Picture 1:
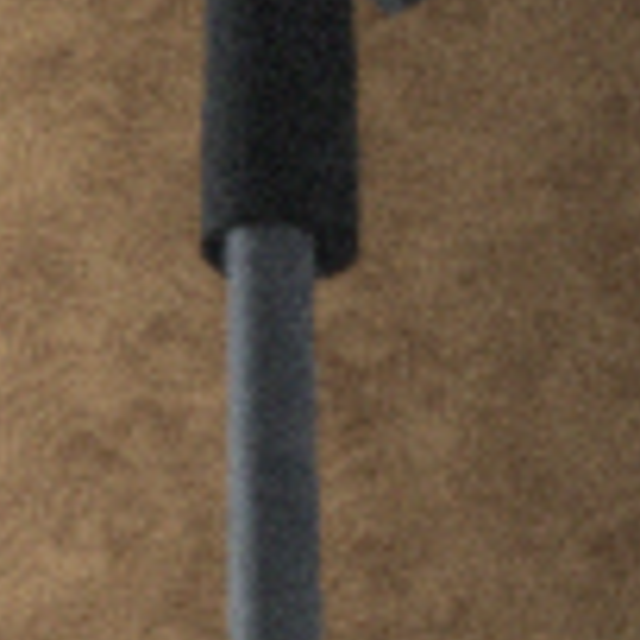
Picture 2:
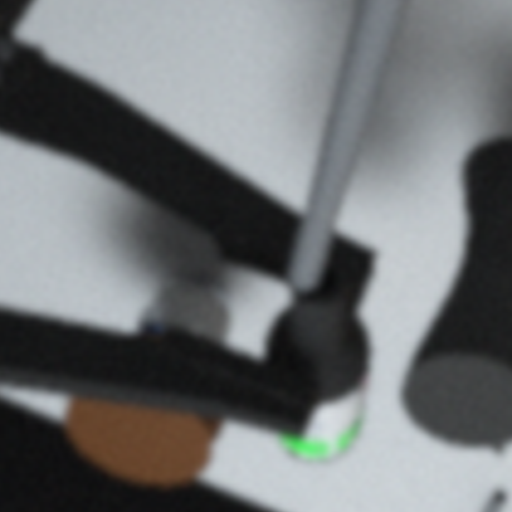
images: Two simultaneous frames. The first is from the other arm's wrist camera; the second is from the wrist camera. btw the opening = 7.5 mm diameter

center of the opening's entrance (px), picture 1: (280, 251)
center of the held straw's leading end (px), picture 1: (269, 240)
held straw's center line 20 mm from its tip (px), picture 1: (274, 520)
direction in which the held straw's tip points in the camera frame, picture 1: [-0.02, -0.94, 0.35]
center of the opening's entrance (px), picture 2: (318, 277)
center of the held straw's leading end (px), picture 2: (303, 275)
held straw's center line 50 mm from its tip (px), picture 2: (333, 173)
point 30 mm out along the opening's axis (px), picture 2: (319, 217)
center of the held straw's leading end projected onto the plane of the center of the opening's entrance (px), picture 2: (303, 275)
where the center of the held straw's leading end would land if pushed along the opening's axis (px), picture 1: (269, 234)
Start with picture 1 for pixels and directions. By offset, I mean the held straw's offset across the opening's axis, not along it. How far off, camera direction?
2.9 mm too close to the camera.
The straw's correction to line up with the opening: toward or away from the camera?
Away
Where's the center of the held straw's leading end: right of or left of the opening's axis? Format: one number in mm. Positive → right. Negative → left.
-0.8
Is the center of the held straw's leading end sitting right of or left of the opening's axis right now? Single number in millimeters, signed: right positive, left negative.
-0.8
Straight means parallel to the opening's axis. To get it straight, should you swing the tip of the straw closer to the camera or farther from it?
farther
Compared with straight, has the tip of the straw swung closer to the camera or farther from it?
closer
